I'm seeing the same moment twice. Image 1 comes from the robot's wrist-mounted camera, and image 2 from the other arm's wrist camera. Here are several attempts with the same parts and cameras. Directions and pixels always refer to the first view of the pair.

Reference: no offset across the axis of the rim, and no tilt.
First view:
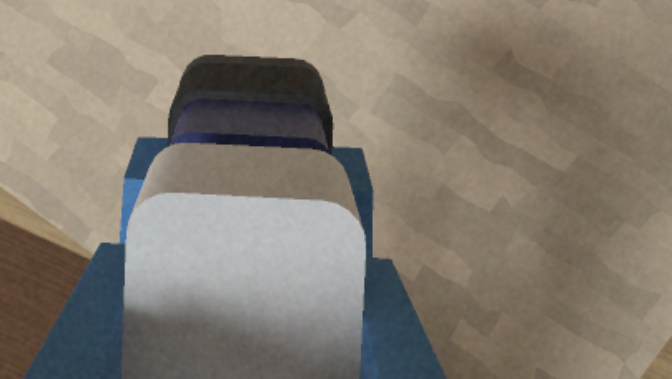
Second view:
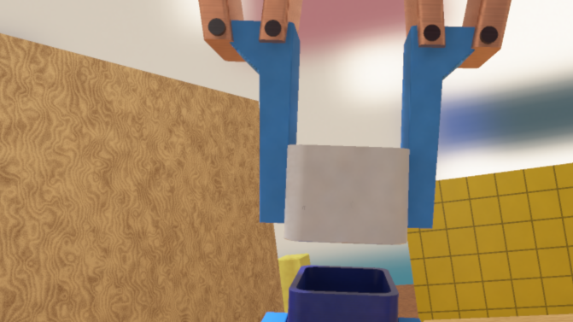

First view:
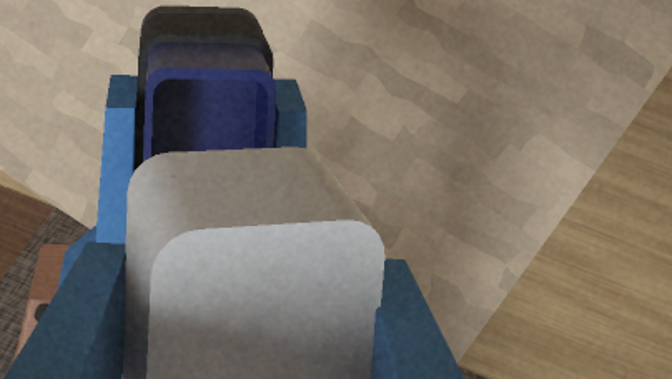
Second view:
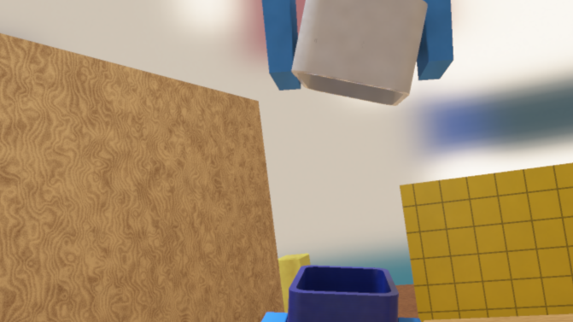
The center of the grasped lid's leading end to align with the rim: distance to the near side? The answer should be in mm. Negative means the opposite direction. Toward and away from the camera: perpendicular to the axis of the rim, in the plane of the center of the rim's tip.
-0.1
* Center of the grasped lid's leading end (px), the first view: (224, 276)
